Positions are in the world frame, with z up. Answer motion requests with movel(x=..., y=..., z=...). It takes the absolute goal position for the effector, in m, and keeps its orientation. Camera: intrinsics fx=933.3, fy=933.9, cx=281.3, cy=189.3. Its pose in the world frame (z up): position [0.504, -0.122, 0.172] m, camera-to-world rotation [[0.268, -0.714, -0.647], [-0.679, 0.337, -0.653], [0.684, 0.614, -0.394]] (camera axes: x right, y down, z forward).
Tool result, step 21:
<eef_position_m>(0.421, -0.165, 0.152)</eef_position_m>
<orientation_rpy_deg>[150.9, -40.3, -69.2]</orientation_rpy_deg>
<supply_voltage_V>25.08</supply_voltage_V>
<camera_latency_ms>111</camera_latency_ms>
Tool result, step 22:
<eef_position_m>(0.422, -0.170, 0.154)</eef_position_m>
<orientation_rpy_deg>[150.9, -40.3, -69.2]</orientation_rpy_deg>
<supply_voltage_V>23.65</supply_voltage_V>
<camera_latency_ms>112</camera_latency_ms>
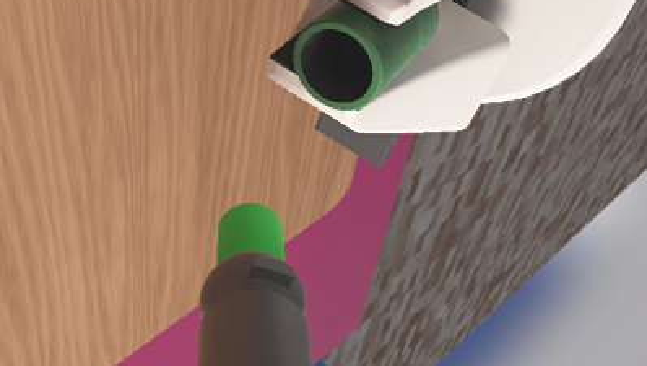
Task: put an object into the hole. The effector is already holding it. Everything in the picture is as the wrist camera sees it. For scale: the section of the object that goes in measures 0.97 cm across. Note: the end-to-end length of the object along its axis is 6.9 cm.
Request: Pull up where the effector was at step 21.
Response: (0.421, -0.165, 0.152)
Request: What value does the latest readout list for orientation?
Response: [150.9, -40.3, -69.2]
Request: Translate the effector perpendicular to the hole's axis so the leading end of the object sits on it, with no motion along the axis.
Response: movel(x=0.449, y=-0.170, z=0.155)
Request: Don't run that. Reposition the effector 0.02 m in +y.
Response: movel(x=0.422, y=-0.150, z=0.154)
